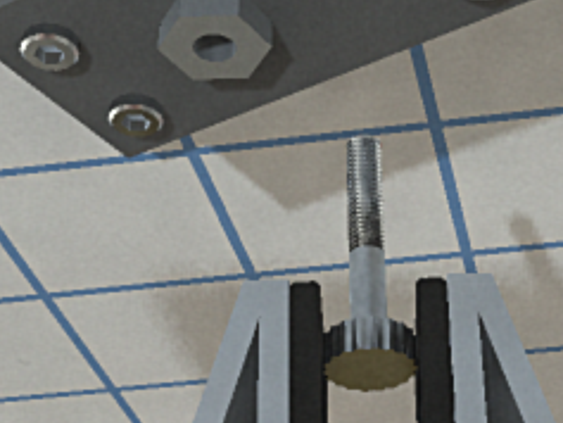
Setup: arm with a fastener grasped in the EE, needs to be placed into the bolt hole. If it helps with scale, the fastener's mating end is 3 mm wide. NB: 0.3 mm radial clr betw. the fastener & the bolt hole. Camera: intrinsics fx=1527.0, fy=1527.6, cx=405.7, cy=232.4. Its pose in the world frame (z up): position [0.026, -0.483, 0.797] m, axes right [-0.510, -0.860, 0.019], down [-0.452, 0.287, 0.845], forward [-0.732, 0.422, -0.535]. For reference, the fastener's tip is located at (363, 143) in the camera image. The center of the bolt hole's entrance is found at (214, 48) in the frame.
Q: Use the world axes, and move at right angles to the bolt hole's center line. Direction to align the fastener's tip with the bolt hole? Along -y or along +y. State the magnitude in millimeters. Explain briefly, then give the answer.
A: Move right ≈ -12.6 mm, along [-0.58, -0.82, 0.00]
Move farther from the camera ≈ -5.5 mm, along [-0.82, 0.58, 0.00]
y: -12.6 × -0.82 + -5.5 × 0.58 = 7.1 mm
Answer: 7.1 mm +y
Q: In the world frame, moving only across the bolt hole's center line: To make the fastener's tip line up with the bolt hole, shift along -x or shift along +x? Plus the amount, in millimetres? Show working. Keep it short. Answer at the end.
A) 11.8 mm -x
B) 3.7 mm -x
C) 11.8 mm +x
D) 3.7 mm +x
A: Move right ≈ -12.6 mm, along [-0.58, -0.82, 0.00]
Move farther from the camera ≈ -5.5 mm, along [-0.82, 0.58, 0.00]
x: -12.6 × -0.58 + -5.5 × -0.82 = 11.8 mm
Answer: C
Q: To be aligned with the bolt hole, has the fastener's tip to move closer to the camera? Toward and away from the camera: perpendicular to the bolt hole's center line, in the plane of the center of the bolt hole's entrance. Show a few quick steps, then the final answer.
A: Tip at (363, 143), bolt hole at (214, 48)
Gap along the axis ≈ 5.2 mm
Pushed straight in, it lands at (363, 94)
Its miss has a component of 40.8 px farther from the camera
Scale that way ≈ 7.42 px/mm
Offset = 40.8 / 7.42 = 5.5 mm
Answer: yes
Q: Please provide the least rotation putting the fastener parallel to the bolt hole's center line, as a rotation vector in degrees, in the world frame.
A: [-1, 0, 0]
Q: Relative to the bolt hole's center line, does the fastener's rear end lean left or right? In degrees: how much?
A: 1° right
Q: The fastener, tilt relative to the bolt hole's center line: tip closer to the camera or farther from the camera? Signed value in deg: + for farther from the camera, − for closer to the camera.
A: 1
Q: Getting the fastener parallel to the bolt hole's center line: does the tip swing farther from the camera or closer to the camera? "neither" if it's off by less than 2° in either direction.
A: neither
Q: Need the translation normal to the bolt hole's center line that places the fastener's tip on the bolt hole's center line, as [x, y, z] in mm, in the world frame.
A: [11.8, 7.1, 0.0]
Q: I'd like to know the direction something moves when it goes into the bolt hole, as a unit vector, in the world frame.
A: [0.00, 0.00, -1.00]
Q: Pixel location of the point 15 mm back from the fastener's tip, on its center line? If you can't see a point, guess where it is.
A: (368, 297)
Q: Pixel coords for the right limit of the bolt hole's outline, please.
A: (236, 49)
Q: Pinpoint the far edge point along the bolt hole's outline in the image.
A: (215, 61)
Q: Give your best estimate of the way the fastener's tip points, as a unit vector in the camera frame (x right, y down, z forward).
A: [-0.04, -0.84, 0.54]
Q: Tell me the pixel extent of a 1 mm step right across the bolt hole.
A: 12.2
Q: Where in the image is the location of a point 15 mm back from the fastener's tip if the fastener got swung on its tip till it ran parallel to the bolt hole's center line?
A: (364, 298)
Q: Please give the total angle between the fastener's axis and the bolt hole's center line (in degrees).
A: 1
